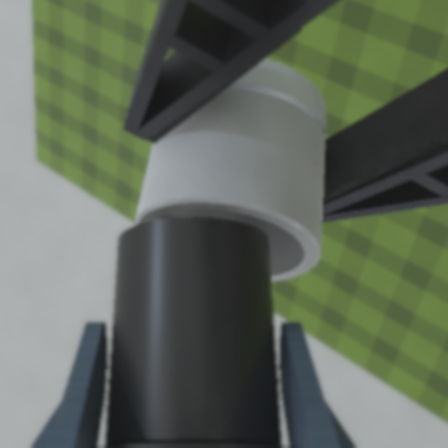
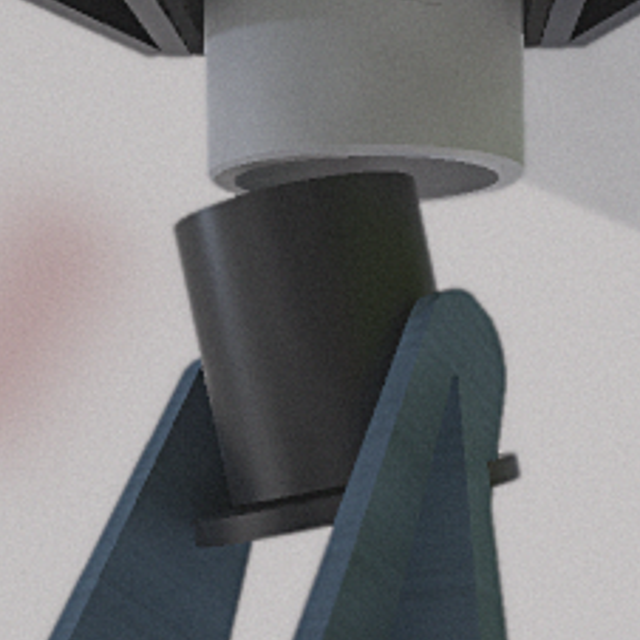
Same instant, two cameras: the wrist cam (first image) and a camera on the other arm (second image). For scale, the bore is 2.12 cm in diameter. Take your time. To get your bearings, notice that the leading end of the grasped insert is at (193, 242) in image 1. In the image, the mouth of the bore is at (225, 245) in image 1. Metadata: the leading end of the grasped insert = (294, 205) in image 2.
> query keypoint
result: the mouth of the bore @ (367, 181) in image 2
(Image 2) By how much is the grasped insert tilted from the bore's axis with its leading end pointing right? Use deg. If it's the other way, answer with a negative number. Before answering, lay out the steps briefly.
Leading end at (294, 205)
20 mm back along its center line: (347, 452)
If it were straight, that would be at (299, 457)
The difference has a component of 47.7 px right
At about 12.56 px/mm, that's 47.7 / 12.56 = 3.8 mm
Its rear end leans asin(3.8 / 20) = 11° that way, so its leading end points left
So: -11
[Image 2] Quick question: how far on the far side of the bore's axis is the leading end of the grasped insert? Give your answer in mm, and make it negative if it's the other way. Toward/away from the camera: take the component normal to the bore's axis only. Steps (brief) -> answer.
Image 2: leading end at (294, 205), bore at (367, 181)
Image 1: leading end at (193, 242), bore at (225, 245)
Let g be the gap along the axis, d the offset away from image 2's camera, and s the offset to the right in image 2
s ≈ -5.8 mm
In image 2 it looks 1.8 mm out along the axis: 0.99 g + 0.17 d = 1.8
In image 1 it looks -4.1 mm across the axis (right is positive): -0.59 d + 0.81 s = -4.1
Solving: g = 2.0 mm, d = -1.0 mm
So: -1.0
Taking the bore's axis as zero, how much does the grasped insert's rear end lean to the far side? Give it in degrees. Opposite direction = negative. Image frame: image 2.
-1
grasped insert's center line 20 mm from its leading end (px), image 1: (193, 421)
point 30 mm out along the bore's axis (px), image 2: (374, 554)
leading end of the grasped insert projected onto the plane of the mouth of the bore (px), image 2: (294, 180)
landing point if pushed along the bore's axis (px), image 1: (195, 227)
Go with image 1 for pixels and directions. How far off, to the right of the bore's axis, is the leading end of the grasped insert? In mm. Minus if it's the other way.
-4.2
